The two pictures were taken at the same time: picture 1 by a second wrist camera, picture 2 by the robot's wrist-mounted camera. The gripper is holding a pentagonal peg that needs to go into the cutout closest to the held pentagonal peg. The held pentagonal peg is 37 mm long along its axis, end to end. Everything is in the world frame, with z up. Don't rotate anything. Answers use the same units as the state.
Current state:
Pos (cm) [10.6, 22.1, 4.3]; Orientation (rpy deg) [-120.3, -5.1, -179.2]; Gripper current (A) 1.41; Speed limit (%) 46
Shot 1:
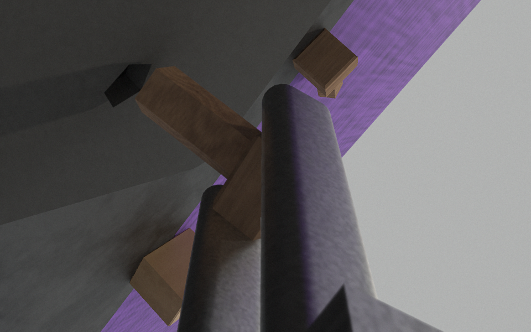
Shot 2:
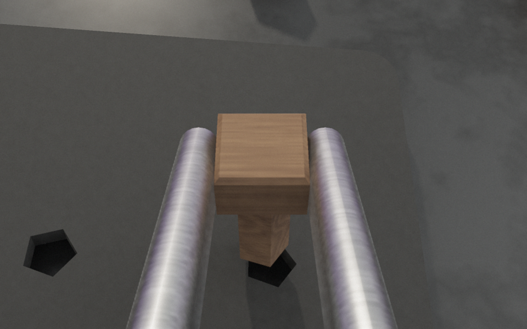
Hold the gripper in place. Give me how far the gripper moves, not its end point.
[0.0, 0.0, 0.0]
